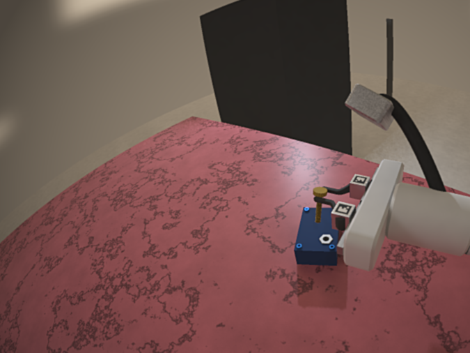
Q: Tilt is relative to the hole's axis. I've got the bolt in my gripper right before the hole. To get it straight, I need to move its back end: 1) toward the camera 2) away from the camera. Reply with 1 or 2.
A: 1
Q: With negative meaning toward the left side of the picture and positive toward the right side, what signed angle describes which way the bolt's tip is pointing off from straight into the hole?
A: -8°
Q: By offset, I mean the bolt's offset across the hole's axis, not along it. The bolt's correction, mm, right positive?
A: 7.4 mm
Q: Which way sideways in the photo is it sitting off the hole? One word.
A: left
